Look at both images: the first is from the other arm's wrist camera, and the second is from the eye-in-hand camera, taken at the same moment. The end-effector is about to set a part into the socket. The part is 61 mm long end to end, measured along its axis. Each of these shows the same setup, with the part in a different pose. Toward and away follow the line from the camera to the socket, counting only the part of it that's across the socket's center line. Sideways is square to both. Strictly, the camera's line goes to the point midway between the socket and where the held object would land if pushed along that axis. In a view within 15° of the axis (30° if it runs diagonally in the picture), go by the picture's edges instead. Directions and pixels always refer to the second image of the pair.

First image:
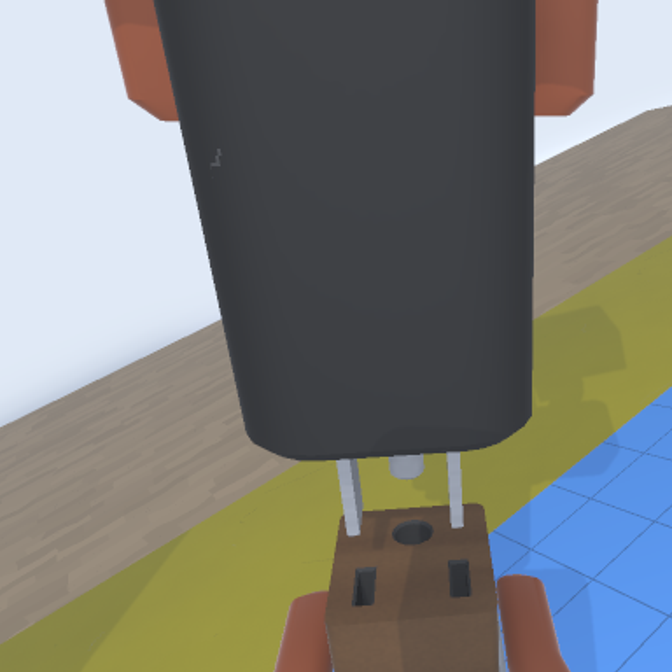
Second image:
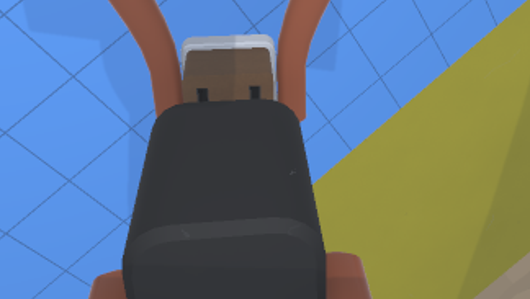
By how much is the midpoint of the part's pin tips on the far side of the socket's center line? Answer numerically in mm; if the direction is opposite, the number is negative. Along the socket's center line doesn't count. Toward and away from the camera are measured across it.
0.0
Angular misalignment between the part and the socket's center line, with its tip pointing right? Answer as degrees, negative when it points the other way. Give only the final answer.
0
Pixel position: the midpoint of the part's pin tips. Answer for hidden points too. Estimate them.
(230, 139)
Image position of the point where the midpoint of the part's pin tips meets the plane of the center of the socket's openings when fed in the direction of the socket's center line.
(230, 119)

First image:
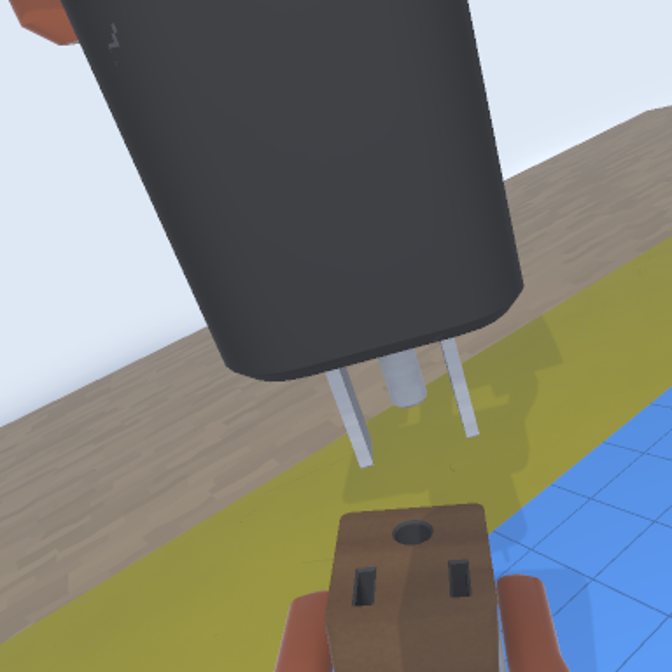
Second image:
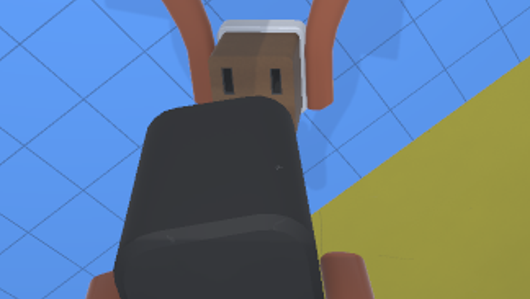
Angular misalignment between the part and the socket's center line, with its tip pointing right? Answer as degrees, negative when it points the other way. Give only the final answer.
-10
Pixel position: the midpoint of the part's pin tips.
(230, 139)
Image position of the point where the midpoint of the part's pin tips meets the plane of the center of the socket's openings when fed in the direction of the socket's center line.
(246, 98)

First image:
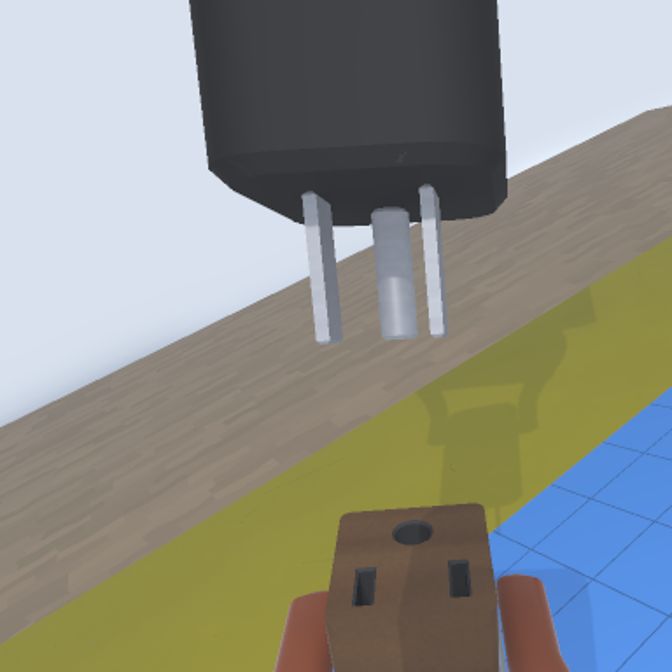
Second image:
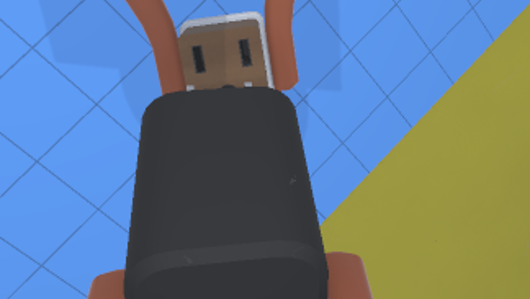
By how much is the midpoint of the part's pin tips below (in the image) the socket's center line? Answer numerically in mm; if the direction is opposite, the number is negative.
2.9
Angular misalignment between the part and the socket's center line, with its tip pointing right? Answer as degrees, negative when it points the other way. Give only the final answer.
-3
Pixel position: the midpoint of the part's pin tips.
(221, 113)
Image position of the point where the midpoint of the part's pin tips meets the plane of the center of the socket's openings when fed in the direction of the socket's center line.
(227, 84)

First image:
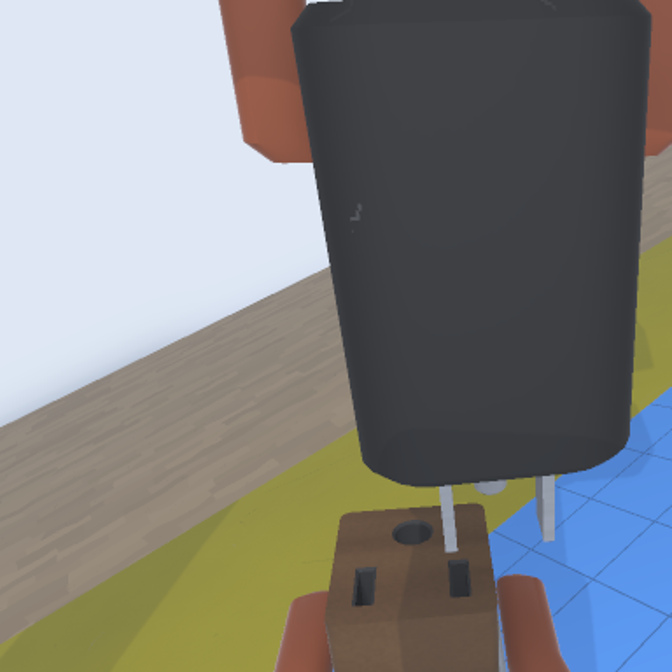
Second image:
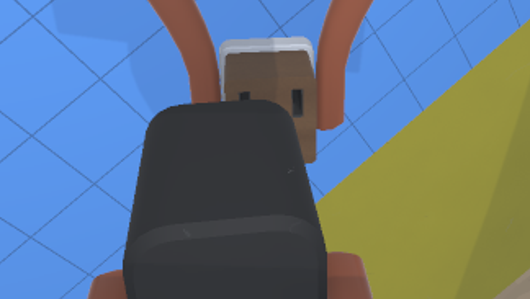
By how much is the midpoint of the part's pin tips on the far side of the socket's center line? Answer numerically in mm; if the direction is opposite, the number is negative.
0.9
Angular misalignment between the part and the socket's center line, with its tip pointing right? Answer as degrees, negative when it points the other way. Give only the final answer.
-2
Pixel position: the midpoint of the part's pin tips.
(223, 141)
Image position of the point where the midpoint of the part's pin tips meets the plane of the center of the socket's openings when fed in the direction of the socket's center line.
(224, 128)

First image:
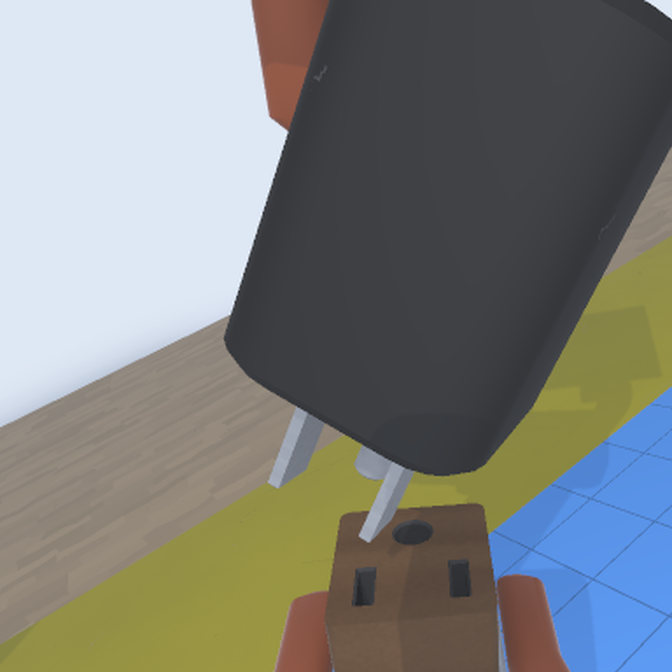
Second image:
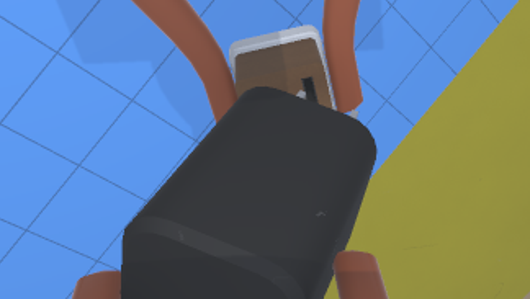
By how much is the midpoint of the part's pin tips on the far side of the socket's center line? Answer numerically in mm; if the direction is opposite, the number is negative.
-1.4
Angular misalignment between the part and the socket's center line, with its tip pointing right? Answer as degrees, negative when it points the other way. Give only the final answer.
26
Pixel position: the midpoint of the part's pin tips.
(322, 128)
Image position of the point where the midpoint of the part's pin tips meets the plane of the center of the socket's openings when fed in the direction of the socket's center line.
(316, 104)
